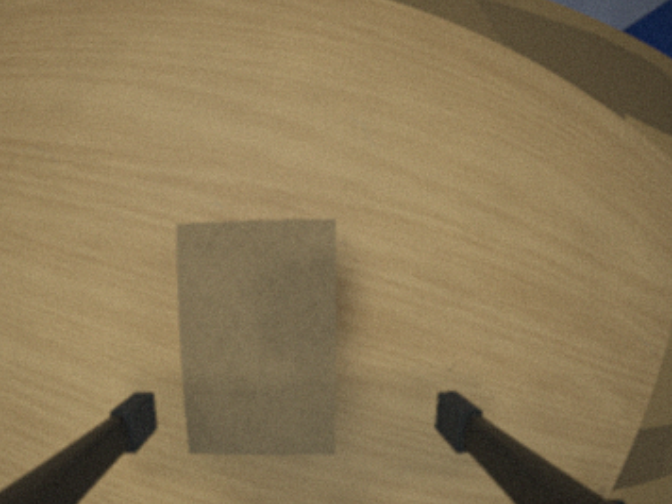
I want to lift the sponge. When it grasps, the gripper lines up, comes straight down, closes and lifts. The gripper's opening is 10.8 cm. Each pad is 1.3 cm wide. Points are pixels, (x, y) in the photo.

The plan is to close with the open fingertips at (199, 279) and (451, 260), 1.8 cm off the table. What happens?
A finger hits the sponge on the way in.
